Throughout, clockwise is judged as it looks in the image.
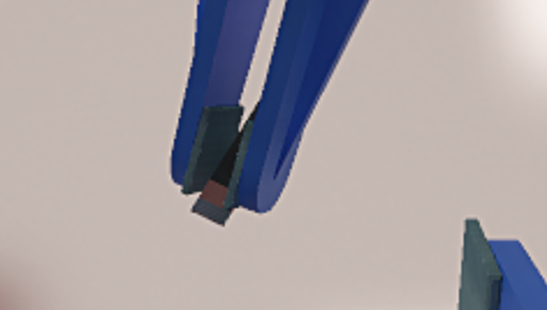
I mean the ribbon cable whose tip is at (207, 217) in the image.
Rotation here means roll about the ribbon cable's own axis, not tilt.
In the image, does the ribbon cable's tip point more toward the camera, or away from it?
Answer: toward
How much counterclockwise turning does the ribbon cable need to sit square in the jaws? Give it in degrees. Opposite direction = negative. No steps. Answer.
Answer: 12.4
